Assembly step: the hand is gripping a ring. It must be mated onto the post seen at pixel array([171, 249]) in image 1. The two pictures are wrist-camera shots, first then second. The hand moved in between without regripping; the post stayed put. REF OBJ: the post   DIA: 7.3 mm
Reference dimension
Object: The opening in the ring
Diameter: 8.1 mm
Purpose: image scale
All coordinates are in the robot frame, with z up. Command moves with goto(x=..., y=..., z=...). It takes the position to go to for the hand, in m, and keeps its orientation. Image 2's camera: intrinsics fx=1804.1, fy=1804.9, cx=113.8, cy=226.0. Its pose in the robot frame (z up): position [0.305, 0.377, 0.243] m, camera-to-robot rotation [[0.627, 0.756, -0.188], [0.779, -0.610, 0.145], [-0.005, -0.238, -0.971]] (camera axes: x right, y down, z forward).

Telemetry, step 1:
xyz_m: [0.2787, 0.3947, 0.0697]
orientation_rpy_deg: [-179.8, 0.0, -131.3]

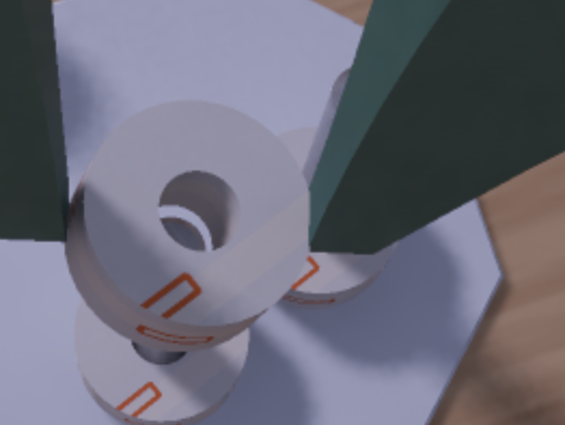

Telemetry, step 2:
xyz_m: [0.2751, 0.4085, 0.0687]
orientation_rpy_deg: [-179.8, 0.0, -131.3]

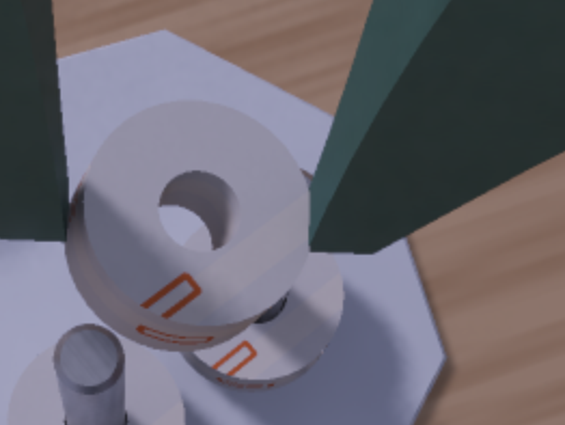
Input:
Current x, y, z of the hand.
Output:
[0.2751, 0.4085, 0.0687]
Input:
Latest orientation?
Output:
[-179.8, 0.0, -131.3]
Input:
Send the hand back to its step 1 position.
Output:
goto(x=0.2787, y=0.3947, z=0.0697)
